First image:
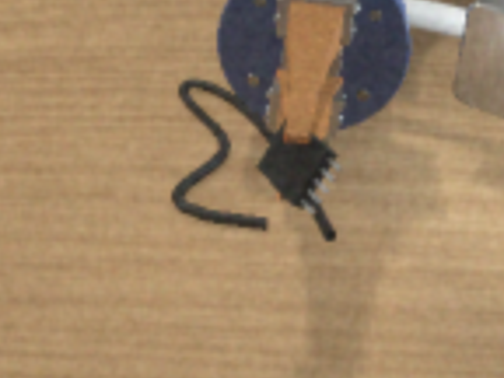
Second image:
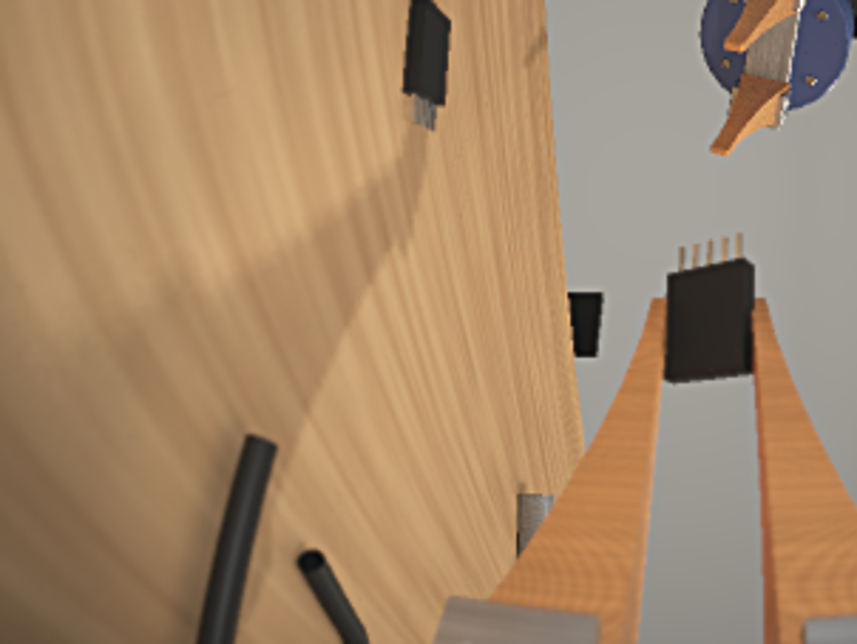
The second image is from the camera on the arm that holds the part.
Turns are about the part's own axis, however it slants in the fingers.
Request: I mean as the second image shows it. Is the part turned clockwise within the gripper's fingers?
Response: no

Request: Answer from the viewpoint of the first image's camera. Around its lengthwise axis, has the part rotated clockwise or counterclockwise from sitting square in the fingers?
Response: clockwise

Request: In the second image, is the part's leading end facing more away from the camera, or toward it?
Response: away

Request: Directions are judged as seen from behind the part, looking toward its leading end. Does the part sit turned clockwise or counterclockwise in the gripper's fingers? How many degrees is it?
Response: 30 deg counterclockwise

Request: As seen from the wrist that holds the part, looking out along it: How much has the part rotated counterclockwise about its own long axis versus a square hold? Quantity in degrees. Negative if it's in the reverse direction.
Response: +30
